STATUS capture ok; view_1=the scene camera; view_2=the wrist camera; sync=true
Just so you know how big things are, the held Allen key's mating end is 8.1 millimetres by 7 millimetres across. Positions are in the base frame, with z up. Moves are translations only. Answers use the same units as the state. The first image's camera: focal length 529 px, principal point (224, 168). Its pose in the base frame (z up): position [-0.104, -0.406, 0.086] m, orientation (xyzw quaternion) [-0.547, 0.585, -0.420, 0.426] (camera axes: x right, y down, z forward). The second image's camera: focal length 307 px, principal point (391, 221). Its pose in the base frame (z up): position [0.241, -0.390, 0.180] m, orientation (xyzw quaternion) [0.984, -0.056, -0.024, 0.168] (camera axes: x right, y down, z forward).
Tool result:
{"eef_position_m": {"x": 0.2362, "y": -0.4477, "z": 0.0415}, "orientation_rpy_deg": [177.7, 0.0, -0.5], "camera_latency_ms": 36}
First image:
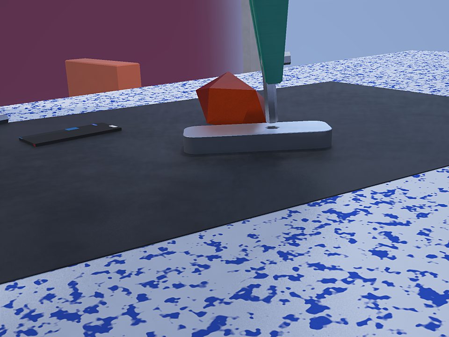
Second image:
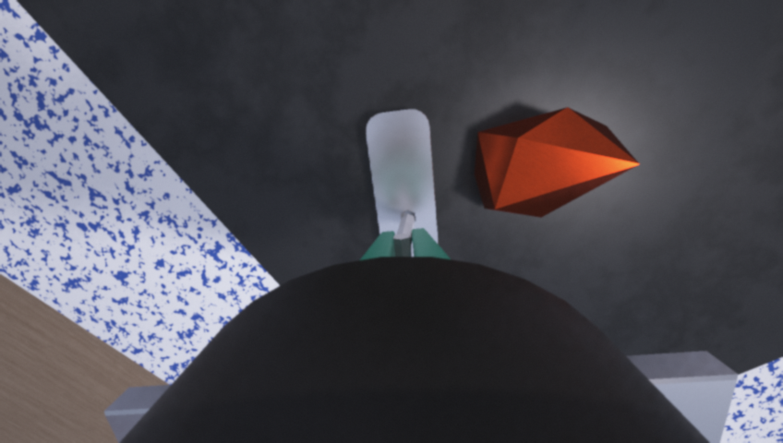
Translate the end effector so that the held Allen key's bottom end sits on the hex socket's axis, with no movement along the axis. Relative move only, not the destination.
{"x": 0.0000, "y": 0.0000, "z": 0.0000}
